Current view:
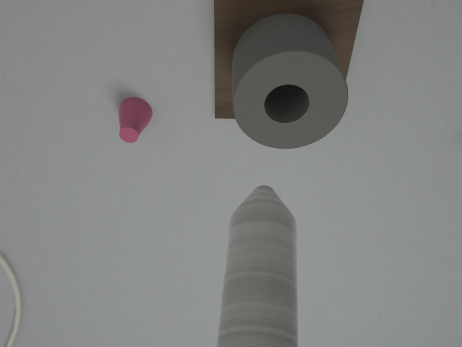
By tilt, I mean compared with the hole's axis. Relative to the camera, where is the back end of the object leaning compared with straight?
Away from the camera

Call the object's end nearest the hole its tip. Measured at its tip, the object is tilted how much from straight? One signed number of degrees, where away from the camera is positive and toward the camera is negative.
-8.6°

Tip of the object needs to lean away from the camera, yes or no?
Yes

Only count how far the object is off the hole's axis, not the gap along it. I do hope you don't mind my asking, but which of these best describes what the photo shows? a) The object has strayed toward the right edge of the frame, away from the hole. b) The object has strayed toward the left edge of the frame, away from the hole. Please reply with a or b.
b

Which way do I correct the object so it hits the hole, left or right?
right

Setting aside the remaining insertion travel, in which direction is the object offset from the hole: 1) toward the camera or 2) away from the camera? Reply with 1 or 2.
1

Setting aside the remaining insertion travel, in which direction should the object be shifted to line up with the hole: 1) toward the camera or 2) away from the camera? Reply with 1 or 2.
2

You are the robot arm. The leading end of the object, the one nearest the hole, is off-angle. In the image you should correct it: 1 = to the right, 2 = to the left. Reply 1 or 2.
2

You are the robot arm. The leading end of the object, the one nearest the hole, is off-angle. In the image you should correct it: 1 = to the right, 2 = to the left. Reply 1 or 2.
2

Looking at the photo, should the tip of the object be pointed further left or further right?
It should be pointed further left.
